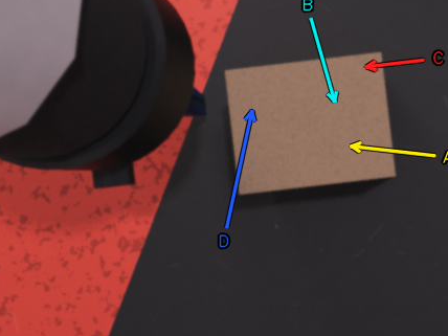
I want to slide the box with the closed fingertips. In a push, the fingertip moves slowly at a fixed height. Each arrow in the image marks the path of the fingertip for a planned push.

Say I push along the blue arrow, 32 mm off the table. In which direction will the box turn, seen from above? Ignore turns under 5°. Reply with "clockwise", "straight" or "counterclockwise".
clockwise
